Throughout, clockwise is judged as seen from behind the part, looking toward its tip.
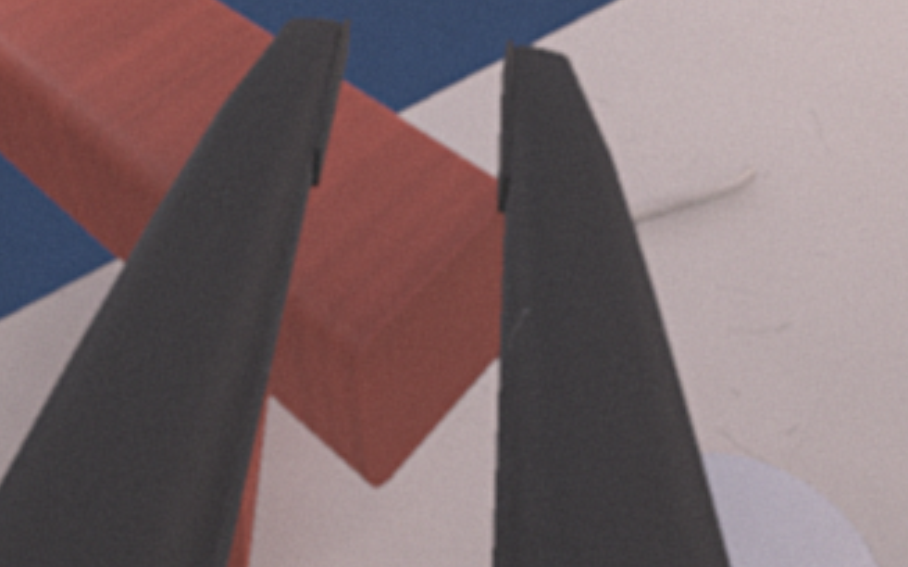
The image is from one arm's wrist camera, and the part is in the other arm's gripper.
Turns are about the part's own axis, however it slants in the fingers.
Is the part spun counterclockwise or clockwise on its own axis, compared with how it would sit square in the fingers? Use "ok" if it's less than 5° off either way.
clockwise
